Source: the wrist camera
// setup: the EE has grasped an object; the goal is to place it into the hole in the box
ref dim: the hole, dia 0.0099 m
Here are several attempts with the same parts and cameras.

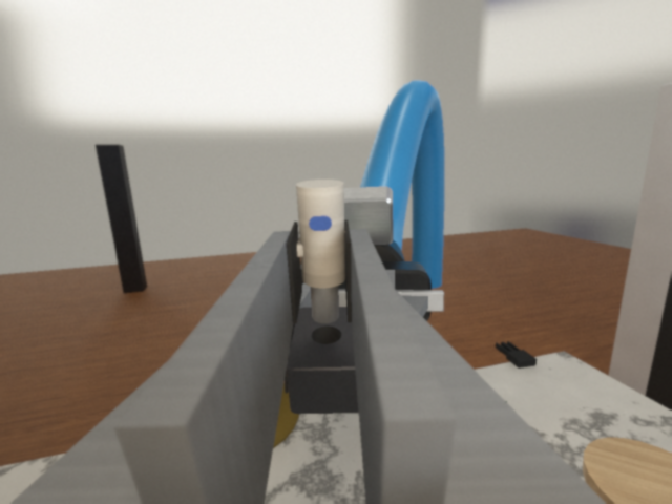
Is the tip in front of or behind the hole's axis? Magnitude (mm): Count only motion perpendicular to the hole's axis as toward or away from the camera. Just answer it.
0.0 mm

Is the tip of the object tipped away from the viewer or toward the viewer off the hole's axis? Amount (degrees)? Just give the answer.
0°

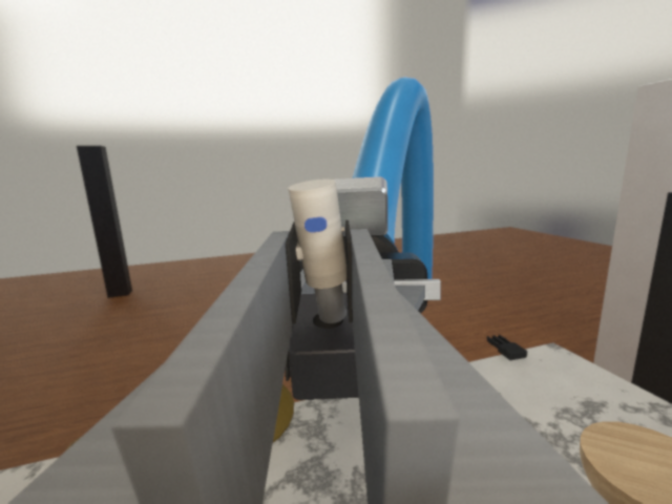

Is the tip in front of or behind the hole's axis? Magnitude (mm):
0.7 mm behind

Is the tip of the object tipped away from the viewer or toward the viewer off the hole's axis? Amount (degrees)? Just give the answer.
1° away

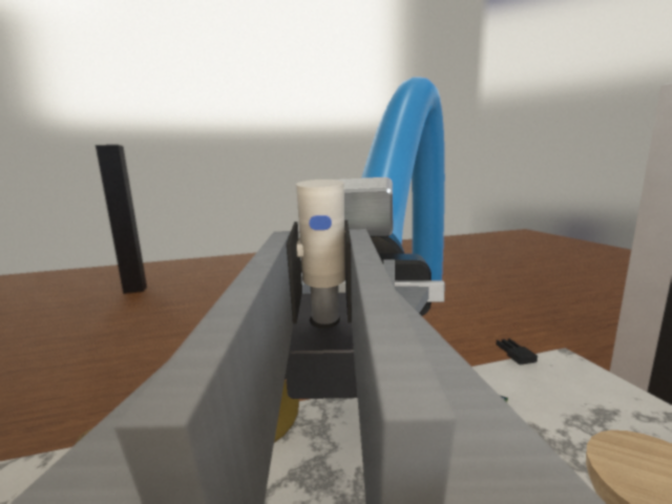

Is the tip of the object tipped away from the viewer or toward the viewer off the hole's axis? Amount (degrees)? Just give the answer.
1° toward

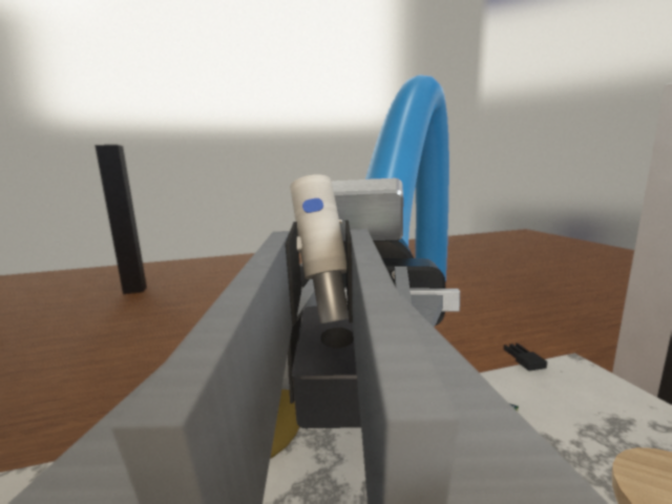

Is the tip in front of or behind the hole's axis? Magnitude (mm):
1.3 mm behind

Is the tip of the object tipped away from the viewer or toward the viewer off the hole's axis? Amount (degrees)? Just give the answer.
33° toward

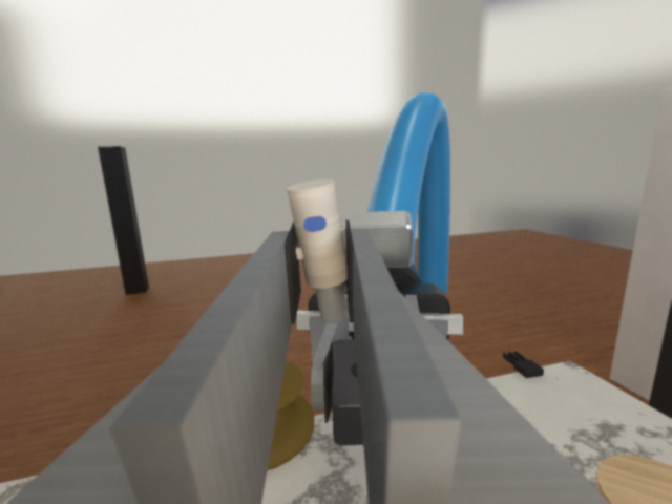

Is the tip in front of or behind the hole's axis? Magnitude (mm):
2.8 mm in front

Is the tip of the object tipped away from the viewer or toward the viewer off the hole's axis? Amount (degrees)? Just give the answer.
0°

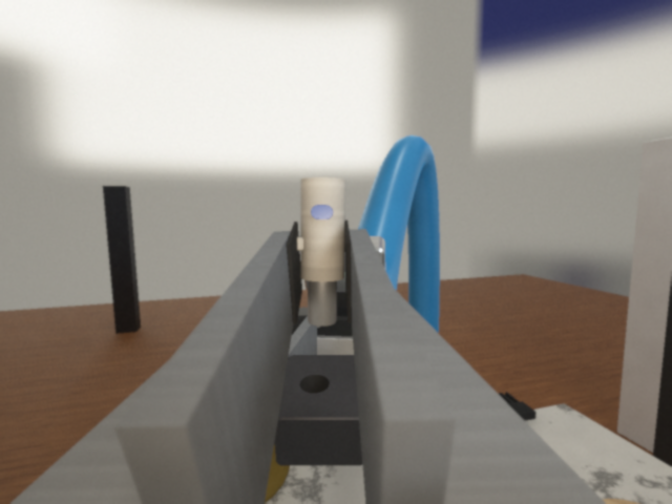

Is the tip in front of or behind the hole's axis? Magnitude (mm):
4.3 mm in front

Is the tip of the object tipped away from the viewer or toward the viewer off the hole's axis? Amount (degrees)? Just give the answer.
8° toward

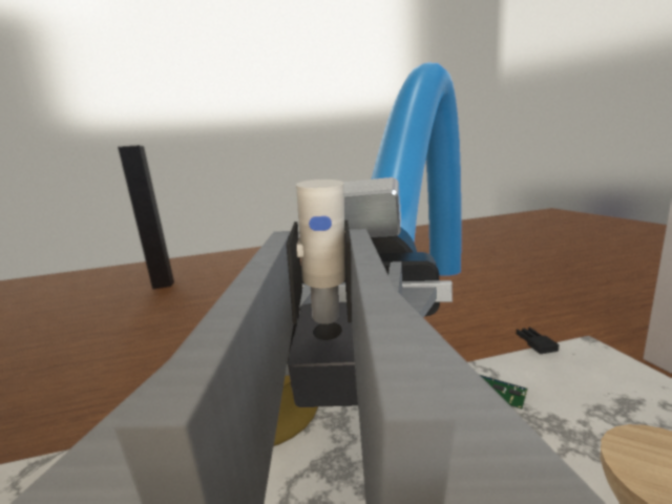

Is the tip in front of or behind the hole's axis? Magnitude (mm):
2.8 mm in front

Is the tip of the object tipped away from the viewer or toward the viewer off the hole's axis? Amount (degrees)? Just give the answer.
1° toward
